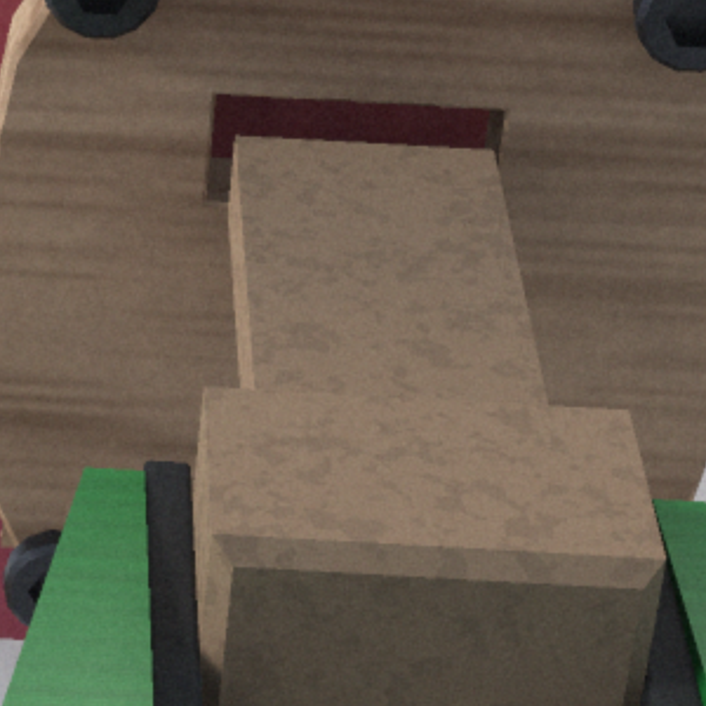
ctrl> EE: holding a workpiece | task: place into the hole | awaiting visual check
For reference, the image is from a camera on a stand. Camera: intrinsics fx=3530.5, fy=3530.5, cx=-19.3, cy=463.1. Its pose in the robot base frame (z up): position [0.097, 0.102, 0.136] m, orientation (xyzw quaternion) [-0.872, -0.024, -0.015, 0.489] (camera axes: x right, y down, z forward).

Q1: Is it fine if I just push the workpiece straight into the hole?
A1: Yes. It's lined up and straight, so guide it straight in.

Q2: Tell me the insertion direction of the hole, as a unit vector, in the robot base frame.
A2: [0.00, 1.00, 0.00]

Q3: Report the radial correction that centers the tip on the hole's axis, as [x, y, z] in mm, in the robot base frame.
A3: [-0.1, 0.0, 0.0]

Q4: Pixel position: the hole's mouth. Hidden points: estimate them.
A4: (346, 232)

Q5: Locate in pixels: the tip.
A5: (350, 251)

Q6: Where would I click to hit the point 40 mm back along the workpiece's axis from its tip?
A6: (403, 656)

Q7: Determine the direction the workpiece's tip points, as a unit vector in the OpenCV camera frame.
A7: [0.03, -0.53, 0.85]

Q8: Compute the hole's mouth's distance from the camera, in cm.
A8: 20.3 cm

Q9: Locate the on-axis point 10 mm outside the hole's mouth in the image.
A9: (357, 317)

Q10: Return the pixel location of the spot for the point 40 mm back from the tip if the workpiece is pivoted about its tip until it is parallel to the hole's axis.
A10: (404, 652)
